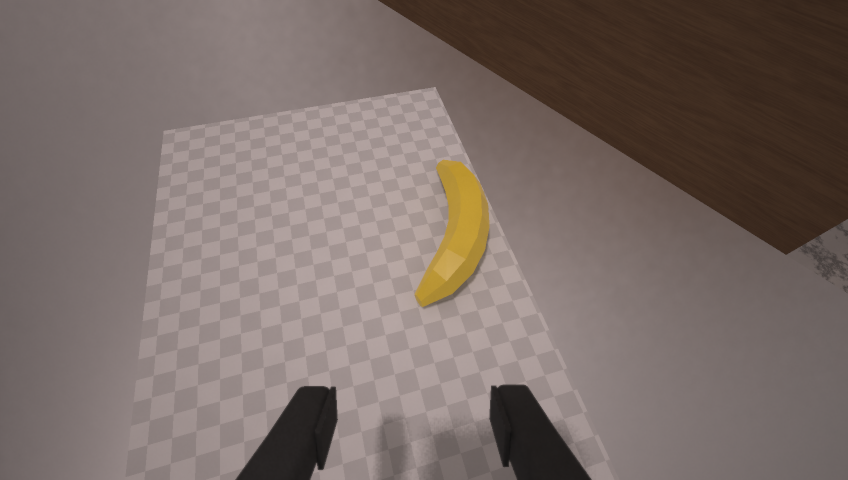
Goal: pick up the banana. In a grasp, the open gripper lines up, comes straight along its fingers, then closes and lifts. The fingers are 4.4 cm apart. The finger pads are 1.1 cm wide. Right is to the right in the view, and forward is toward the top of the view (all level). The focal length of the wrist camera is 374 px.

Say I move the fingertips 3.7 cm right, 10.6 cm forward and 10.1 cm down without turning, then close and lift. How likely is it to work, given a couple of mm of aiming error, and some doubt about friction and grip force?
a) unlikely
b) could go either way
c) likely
a

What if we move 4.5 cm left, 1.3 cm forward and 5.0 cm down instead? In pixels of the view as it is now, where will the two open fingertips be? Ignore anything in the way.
[254, 388] and [360, 387]

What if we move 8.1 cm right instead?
[616, 404] and [764, 402]

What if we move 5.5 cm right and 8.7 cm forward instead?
[498, 175] and [603, 176]

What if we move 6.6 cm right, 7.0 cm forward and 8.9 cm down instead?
[489, 299] and [562, 298]

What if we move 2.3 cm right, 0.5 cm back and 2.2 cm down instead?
[418, 429] and [549, 428]

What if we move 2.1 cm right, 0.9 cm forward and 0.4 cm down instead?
[410, 375] and [551, 374]
